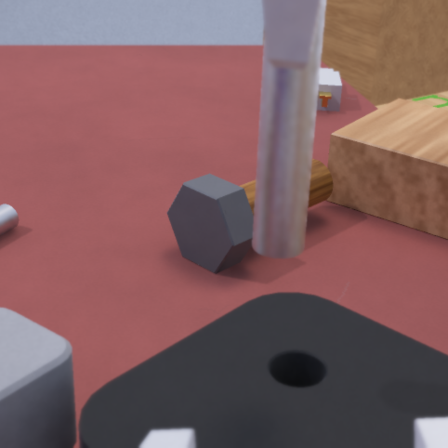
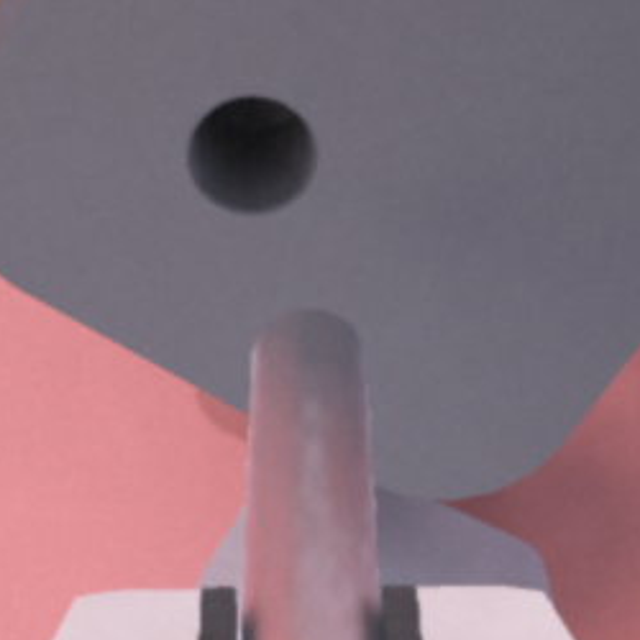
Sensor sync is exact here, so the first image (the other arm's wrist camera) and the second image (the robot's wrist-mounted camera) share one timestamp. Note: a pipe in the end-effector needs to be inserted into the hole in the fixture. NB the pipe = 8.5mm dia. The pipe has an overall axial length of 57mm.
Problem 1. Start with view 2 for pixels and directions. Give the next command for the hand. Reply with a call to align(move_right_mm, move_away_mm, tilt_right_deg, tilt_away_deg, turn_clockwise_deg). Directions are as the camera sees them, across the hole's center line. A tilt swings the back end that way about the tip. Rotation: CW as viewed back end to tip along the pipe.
align(-4.2, -4.8, 1, 0, 0)
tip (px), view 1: [278, 246]
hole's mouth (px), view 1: [297, 368]
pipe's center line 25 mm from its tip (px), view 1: [289, 99]
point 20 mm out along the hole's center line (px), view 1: [306, 273]
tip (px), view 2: [309, 360]
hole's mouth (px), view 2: [252, 155]
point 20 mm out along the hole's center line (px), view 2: [251, 260]
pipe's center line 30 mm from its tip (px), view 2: [310, 595]
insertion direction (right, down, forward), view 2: [0.01, -0.38, 0.93]
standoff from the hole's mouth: 26.9 mm
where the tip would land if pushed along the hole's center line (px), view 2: [302, 206]
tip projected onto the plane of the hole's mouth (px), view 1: [268, 379]
